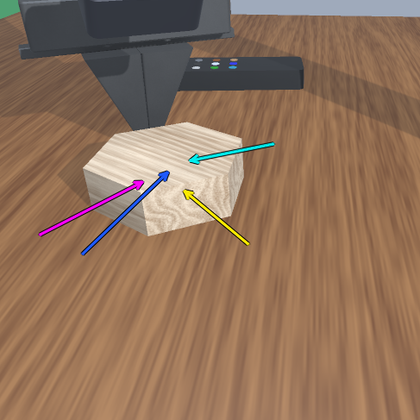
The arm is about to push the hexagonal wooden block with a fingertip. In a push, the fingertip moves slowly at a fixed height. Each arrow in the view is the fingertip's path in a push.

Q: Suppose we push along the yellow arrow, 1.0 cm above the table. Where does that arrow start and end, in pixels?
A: From [248, 243] to [184, 191]

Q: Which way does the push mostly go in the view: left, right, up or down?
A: left

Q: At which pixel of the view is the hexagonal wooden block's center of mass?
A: [169, 172]

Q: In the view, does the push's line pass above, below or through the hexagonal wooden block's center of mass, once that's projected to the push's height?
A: Through it

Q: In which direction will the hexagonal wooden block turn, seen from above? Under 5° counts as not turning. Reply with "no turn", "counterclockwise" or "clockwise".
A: no turn
